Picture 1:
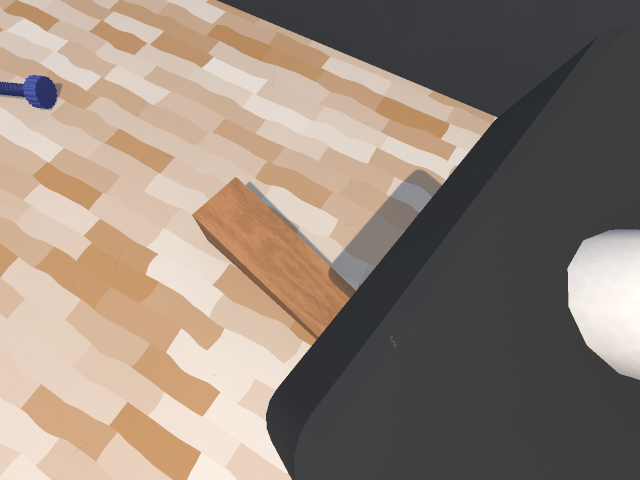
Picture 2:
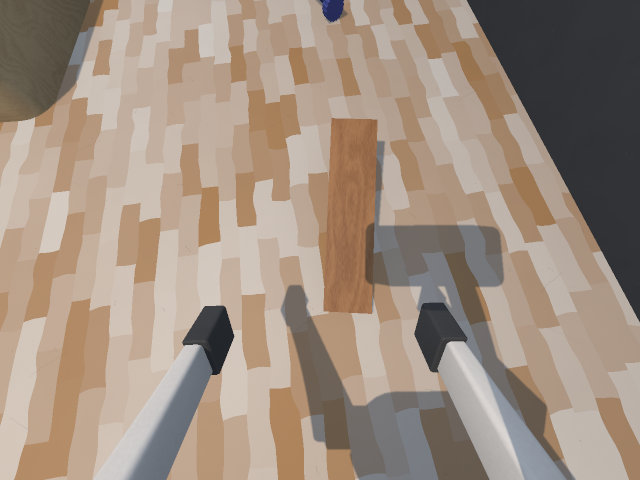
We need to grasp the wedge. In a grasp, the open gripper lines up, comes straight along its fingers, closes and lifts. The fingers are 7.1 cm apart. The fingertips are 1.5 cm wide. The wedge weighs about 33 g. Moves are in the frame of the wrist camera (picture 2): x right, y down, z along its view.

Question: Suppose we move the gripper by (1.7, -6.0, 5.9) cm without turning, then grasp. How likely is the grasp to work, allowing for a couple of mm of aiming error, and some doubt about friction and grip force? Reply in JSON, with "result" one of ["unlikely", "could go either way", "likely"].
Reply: {"result": "likely"}

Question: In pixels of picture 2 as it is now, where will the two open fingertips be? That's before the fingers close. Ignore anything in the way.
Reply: (293, 195) and (403, 193)

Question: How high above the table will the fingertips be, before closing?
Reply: 1.2 cm

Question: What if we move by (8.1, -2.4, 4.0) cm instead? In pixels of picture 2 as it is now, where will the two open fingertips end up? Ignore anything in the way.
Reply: (403, 252) and (531, 250)

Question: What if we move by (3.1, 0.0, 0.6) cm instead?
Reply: (311, 316) and (486, 314)

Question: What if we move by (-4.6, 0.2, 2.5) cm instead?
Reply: (159, 306) and (302, 304)

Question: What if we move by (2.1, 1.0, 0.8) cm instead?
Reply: (289, 339) and (459, 337)

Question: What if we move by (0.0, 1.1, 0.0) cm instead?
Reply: (230, 351) and (417, 349)

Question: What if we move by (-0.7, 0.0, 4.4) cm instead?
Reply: (249, 293) and (372, 292)
